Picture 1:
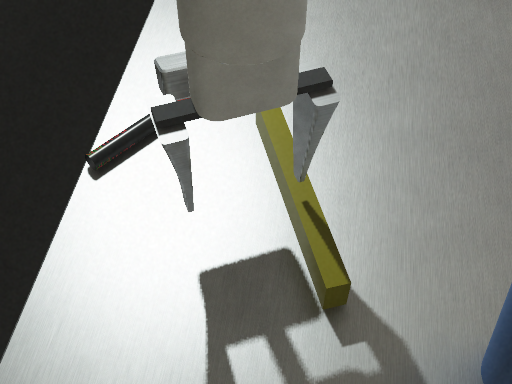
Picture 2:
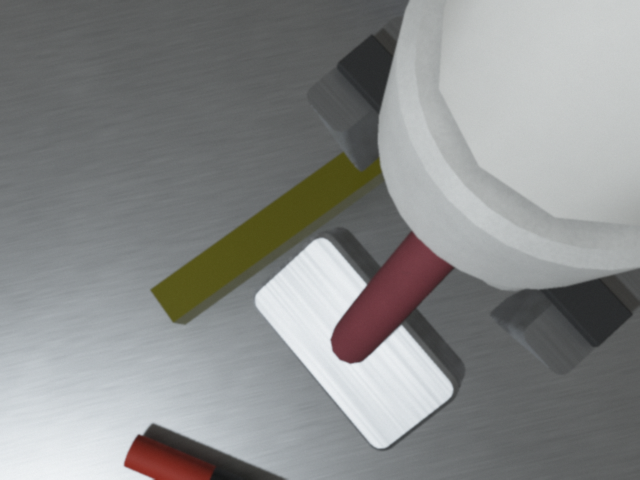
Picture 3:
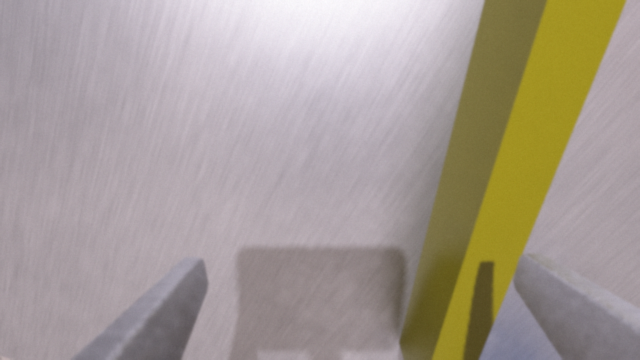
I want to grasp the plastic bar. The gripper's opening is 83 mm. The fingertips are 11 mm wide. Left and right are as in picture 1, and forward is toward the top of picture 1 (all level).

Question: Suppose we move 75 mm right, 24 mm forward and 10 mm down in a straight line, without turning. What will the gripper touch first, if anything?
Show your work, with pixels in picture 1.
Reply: Path of the gripper's tip: (245, 191) to (340, 176)
Height above the table: 48 mm to 38 mm
Nothing is in the way.
Answer: Nothing
